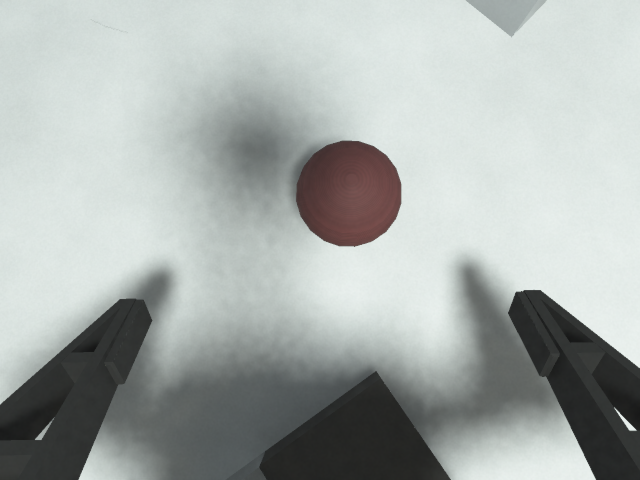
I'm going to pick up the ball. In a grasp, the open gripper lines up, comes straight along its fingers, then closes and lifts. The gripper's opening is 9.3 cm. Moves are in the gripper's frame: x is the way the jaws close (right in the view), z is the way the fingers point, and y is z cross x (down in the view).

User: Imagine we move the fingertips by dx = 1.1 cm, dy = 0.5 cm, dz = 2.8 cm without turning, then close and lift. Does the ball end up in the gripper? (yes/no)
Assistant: no

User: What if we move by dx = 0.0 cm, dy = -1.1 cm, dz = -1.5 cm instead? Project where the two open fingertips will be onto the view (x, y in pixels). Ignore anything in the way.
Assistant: (108, 326) and (553, 317)

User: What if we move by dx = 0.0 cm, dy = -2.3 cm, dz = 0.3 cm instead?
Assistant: (125, 231) and (531, 221)

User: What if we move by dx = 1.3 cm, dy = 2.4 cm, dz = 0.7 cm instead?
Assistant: (221, 345) and (525, 339)

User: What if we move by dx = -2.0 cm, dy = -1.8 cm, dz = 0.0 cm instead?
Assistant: (42, 258) and (443, 248)
